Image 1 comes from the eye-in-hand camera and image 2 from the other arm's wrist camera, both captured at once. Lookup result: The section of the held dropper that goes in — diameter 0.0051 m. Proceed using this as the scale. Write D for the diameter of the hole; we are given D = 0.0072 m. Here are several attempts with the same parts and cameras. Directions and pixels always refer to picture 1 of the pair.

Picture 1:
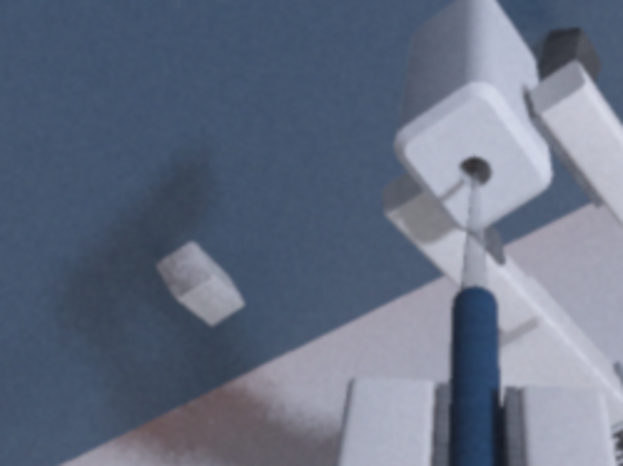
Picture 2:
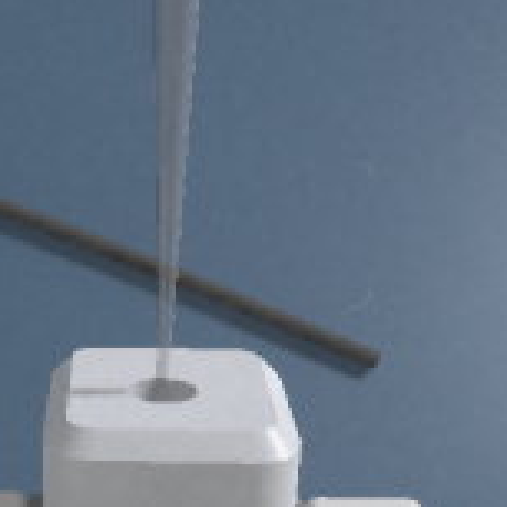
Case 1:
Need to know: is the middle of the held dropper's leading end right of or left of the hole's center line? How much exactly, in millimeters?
0 mm

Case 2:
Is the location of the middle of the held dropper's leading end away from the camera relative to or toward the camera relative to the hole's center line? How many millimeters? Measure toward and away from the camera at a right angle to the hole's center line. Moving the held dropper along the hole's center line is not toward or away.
0 mm

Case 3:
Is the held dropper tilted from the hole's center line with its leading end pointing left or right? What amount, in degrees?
0°

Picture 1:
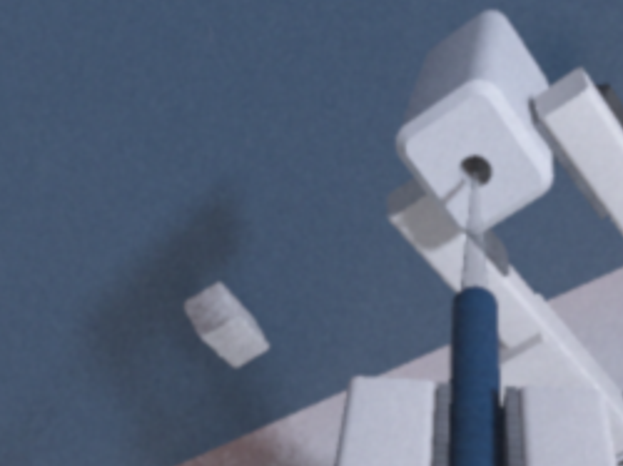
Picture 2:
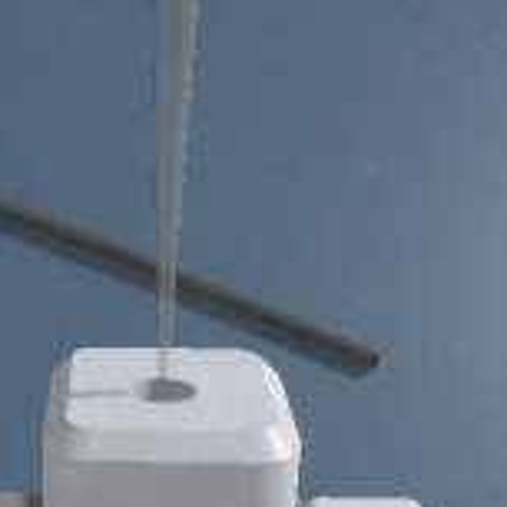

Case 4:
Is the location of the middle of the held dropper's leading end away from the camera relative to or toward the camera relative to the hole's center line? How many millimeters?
0 mm

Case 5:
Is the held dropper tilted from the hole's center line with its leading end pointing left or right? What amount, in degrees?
Left, 3°

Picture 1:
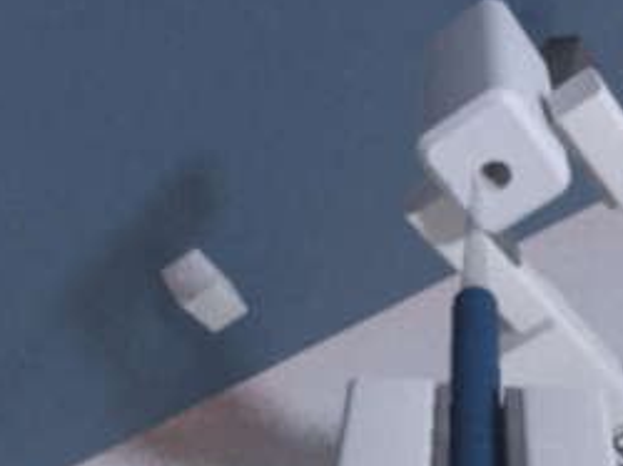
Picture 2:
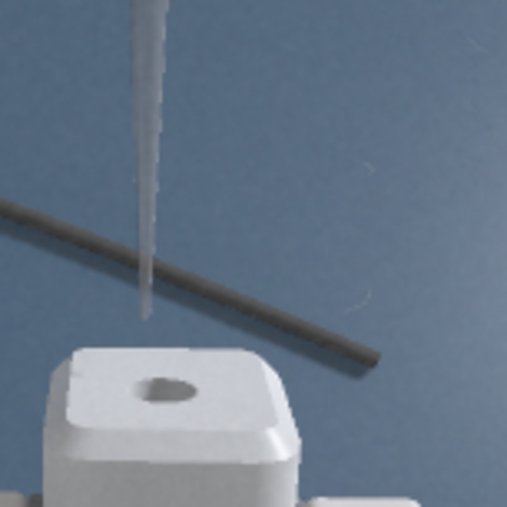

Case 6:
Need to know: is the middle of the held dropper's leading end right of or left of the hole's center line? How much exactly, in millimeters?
Left, 4 mm

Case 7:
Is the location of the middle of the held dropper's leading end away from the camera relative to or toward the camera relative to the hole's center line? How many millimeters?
Toward, 3 mm

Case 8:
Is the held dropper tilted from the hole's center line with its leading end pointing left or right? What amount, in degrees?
Right, 1°
